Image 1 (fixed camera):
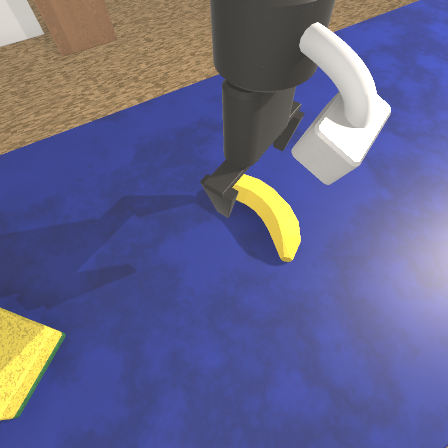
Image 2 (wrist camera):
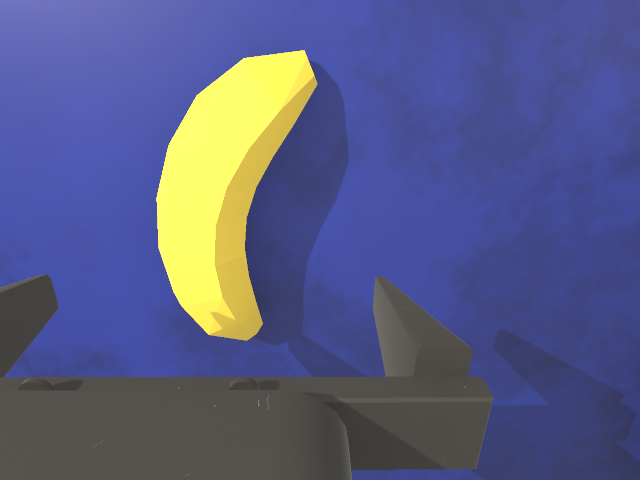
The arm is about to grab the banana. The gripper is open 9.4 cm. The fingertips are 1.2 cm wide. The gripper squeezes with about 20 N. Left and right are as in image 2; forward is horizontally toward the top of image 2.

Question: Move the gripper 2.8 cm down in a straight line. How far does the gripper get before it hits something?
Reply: All the way
